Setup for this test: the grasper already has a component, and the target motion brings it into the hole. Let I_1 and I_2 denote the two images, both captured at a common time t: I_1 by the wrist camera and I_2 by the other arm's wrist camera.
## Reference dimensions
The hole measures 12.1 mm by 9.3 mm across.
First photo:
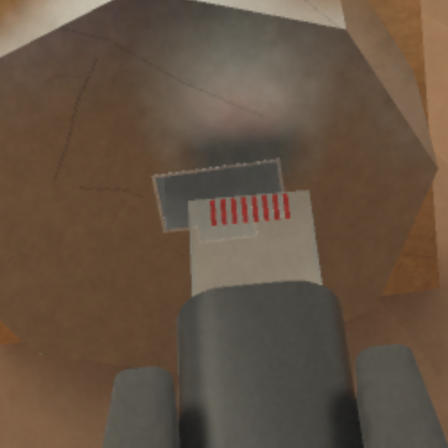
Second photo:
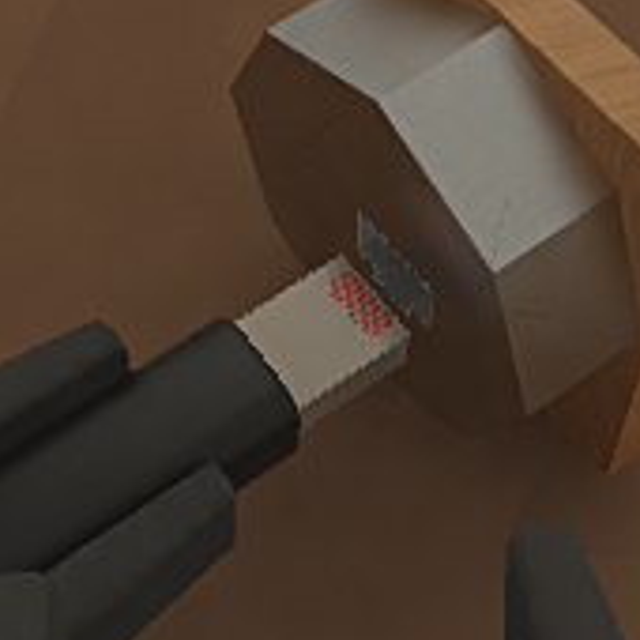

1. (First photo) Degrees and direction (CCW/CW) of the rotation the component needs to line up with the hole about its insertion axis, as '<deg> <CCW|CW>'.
3 CCW

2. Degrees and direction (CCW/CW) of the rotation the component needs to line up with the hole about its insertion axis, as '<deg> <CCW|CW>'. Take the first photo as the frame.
3 CCW

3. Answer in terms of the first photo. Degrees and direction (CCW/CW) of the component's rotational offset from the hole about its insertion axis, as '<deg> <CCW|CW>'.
3 CW

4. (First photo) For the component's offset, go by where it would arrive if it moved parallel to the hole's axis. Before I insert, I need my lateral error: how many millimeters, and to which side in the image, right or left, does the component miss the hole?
2.8 mm, right

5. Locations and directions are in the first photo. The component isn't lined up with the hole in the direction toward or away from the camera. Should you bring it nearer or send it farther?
Farther
